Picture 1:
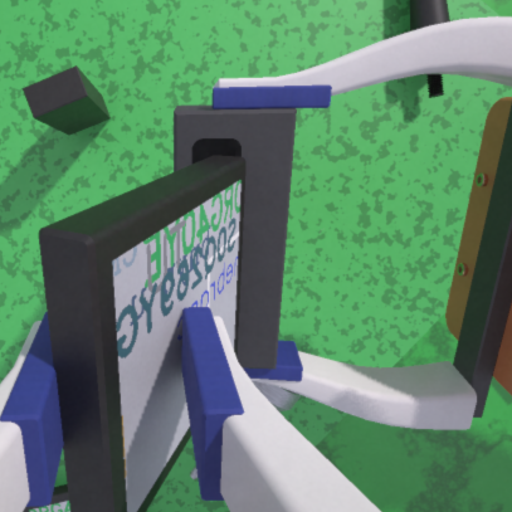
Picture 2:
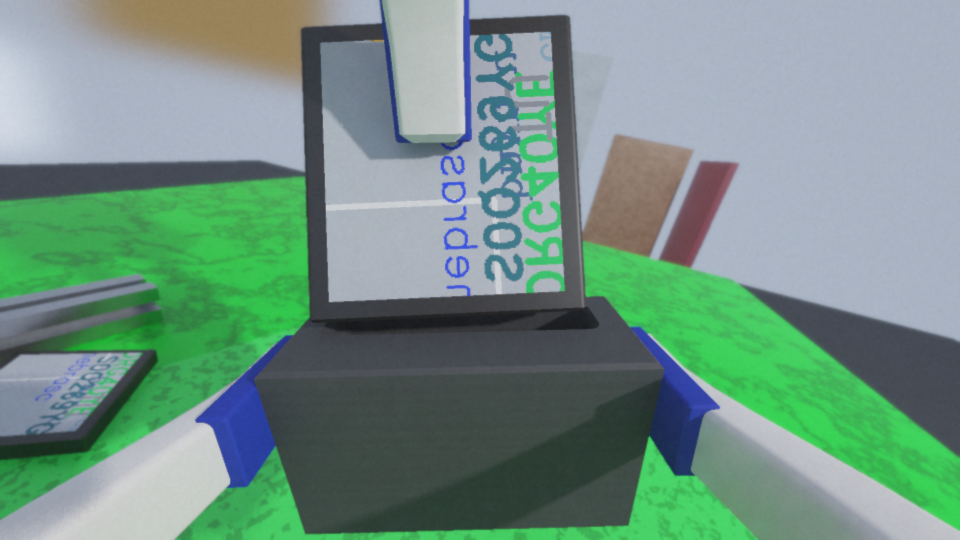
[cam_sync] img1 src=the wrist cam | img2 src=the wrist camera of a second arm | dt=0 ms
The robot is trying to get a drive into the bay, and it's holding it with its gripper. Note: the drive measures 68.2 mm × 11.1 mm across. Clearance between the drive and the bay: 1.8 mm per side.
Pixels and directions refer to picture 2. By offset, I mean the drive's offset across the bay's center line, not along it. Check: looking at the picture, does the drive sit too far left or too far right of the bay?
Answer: Too far left
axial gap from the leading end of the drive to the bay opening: 3 mm
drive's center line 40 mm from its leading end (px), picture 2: [442, 162]
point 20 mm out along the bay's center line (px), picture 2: [458, 247]
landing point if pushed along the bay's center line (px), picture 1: [224, 261]

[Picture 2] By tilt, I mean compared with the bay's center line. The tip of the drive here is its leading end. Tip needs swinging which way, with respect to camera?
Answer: Away from the camera.

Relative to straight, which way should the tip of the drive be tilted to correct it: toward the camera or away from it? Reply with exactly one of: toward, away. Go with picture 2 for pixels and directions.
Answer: away
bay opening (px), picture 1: [213, 252]
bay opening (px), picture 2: [461, 318]
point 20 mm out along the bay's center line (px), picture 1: [218, 278]
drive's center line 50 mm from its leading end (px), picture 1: [147, 345]
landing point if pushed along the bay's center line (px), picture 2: [450, 324]
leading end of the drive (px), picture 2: [449, 315]
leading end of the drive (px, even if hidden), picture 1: [225, 264]
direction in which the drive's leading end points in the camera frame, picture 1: [0.49, -0.30, 0.82]
